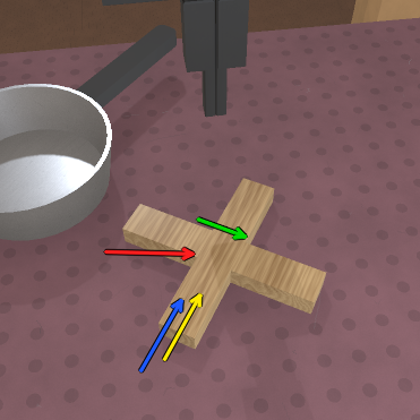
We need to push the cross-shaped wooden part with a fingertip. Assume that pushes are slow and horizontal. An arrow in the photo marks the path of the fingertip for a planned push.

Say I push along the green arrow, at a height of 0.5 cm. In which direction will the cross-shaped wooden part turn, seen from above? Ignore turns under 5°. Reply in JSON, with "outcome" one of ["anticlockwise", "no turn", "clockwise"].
{"outcome": "clockwise"}
